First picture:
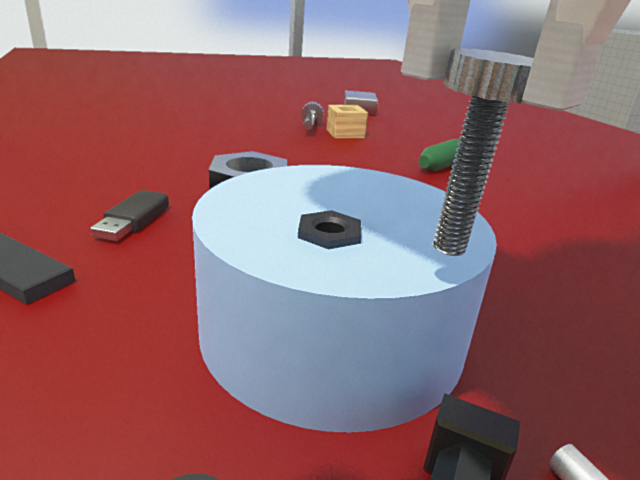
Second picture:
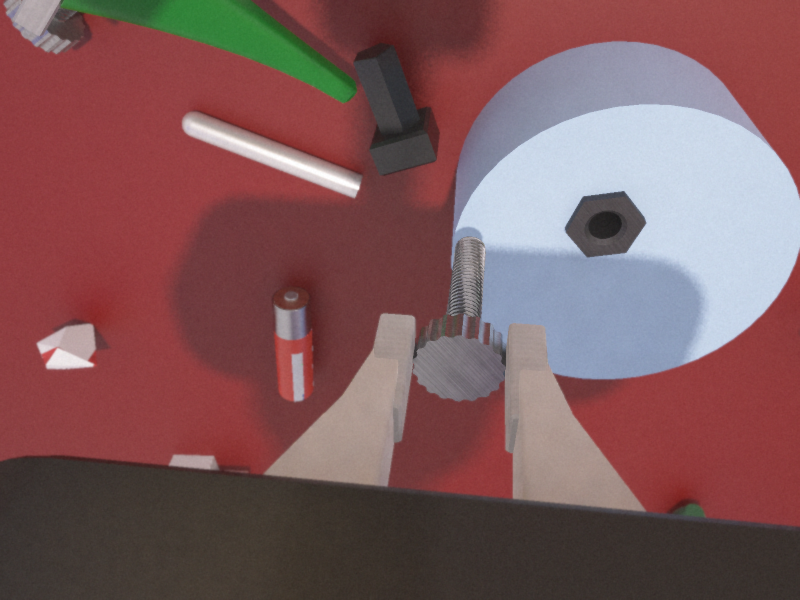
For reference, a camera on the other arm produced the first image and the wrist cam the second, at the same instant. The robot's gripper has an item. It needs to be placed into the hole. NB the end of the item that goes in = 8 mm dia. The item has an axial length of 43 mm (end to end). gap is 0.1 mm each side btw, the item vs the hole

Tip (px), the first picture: [448, 248]
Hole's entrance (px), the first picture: [330, 224]
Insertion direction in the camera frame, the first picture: [-0.07, 0.88, 0.46]
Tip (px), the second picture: [470, 248]
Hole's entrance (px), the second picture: [605, 228]
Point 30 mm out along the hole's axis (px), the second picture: [626, 304]
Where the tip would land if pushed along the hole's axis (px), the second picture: [470, 235]
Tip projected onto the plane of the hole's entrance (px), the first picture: [443, 269]
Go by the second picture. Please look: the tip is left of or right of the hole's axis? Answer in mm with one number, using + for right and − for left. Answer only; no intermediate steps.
-34
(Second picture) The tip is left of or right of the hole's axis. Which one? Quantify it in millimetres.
34 mm left
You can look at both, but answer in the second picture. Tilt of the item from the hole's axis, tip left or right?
Right
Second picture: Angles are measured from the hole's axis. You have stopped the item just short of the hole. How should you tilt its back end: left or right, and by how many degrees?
Right, 2°
